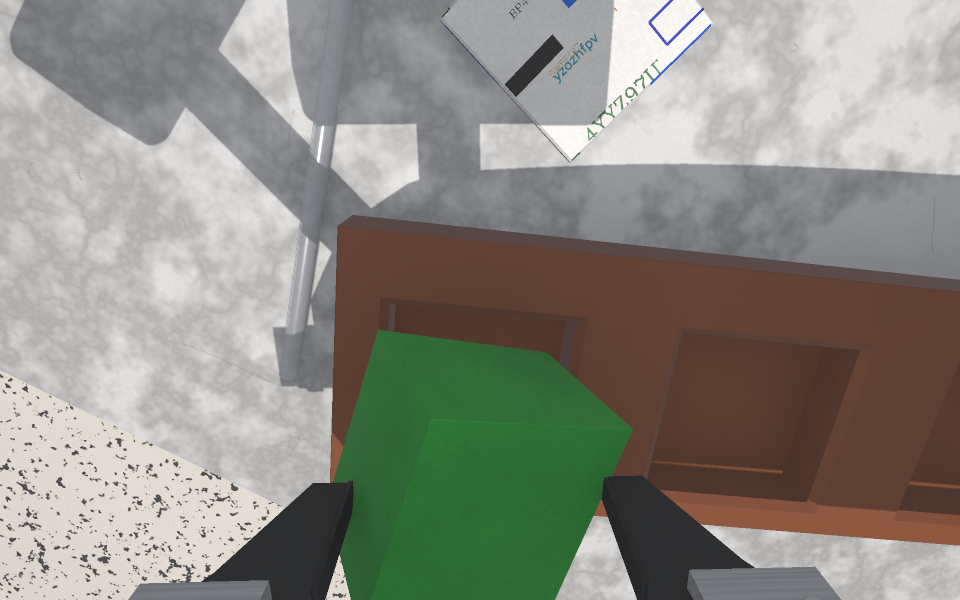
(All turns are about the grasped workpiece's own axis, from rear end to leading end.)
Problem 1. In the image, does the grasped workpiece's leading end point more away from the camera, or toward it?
Away
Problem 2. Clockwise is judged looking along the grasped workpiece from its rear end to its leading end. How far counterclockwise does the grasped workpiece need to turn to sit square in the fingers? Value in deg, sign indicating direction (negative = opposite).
+21
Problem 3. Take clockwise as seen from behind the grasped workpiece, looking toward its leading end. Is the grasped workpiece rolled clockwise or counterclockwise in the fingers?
Clockwise
